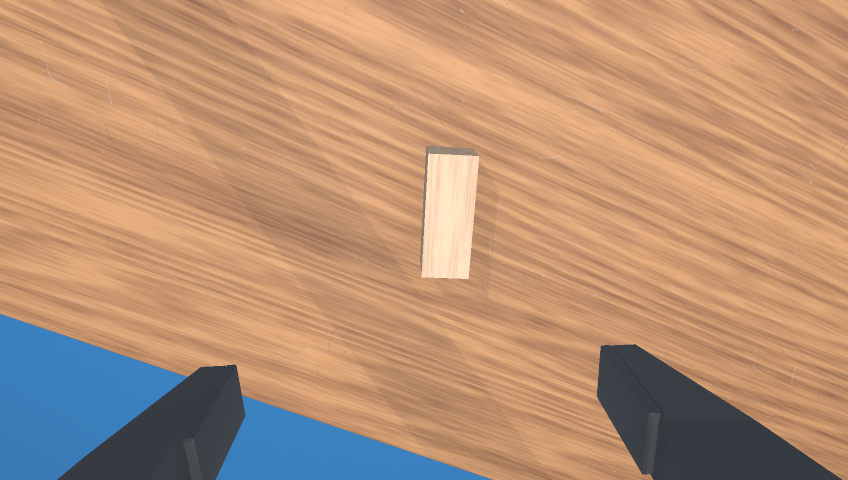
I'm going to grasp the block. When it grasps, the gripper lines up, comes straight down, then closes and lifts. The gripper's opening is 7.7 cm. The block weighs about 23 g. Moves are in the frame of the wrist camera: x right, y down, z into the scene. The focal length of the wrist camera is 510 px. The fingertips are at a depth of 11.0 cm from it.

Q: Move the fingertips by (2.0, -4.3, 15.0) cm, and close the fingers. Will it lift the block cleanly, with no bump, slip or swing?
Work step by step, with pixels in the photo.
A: Open fingertips: (387, 219) and (538, 212)
Their height above the table: 1.4 cm
Way in: clear.
The fingers overlap it by 1.2 cm from their tips.
Width at the pads: 2.3 cm
Once gripped, the pads press on it head-on.
Weight: about 23 g
Center of mass: (447, 211), 0.2 cm horizontally from the middle of where it's gripped
The pads can hold that.
Answer: Yes.
